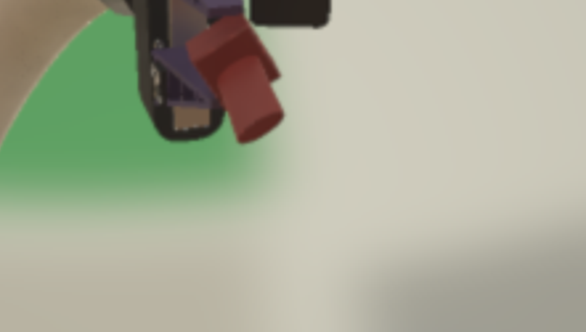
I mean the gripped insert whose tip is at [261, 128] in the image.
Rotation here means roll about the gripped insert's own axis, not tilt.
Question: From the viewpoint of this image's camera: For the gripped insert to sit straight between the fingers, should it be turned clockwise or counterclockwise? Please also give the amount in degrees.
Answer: clockwise, 31°
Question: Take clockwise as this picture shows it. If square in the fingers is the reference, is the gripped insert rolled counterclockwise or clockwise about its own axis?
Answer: counterclockwise
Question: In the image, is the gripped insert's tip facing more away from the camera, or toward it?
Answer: toward
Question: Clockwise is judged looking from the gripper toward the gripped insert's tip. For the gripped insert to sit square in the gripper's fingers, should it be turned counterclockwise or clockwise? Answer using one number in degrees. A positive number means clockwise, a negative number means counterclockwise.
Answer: -31
